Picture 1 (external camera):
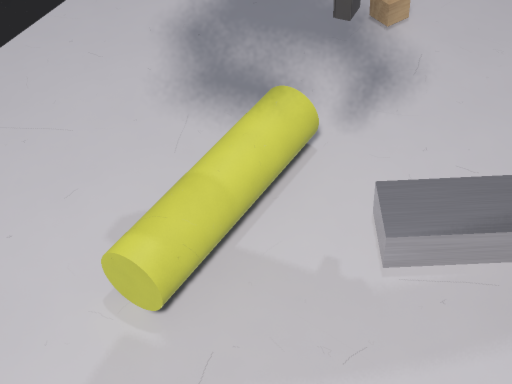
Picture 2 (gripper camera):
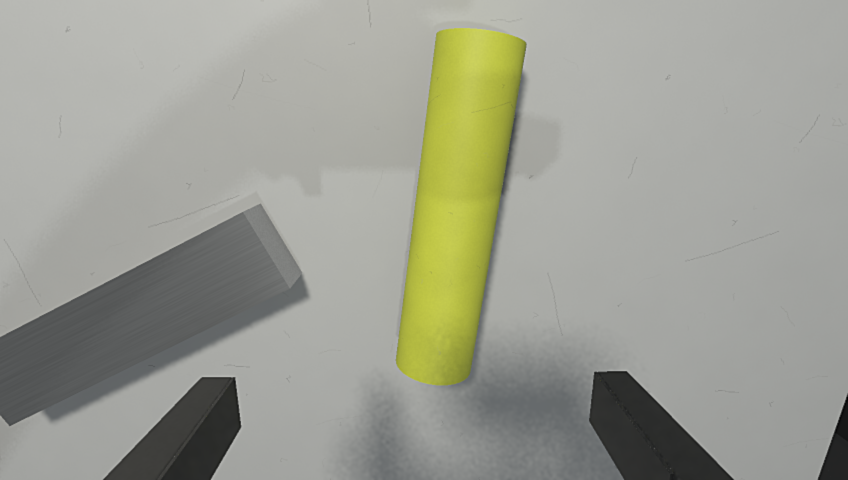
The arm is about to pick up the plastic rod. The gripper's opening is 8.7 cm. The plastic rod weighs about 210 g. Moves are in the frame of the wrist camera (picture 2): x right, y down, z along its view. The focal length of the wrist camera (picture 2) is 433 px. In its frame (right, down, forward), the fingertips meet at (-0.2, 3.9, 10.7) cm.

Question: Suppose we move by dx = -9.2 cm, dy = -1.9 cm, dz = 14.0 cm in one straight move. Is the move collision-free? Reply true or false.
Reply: false

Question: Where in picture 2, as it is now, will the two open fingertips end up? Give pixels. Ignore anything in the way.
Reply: (183, 277) and (336, 275)

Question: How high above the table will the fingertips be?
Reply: 0.0 cm

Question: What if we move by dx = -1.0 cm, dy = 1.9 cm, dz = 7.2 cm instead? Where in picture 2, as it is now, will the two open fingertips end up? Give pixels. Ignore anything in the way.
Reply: (288, 383) and (500, 380)

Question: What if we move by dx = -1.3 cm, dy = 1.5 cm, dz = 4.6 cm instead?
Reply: (257, 396) and (503, 392)

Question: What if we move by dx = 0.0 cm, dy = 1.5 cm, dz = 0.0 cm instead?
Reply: (238, 463) and (591, 457)

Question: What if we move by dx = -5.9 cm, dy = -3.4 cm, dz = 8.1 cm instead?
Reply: (183, 252) and (384, 250)

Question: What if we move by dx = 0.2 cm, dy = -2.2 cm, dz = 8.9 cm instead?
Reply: (328, 279) and (520, 277)
